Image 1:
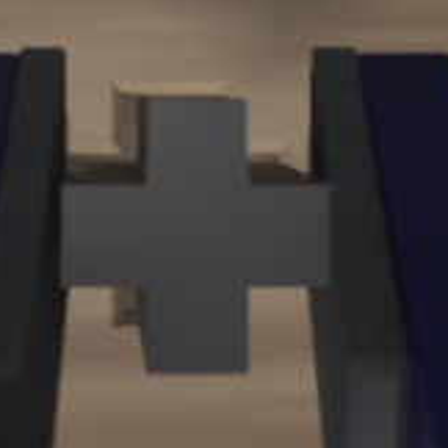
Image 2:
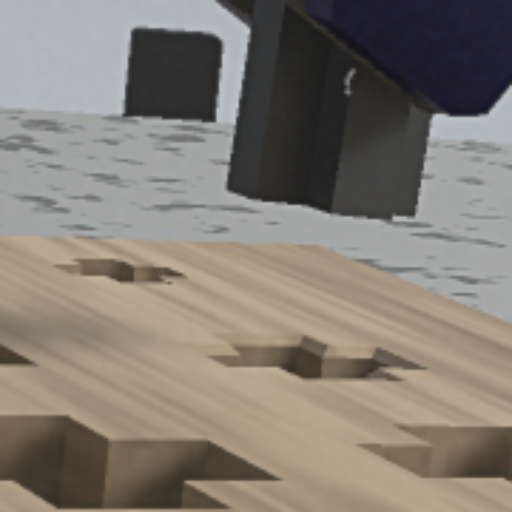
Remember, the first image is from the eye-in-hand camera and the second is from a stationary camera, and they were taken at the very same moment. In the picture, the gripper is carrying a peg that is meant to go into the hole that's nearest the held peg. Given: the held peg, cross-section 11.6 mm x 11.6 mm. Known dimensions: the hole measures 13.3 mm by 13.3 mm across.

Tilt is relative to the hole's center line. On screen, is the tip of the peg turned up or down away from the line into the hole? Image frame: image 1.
up
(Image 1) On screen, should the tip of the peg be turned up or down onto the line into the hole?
down
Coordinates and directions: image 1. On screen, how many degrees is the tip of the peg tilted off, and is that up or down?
3.7°, up
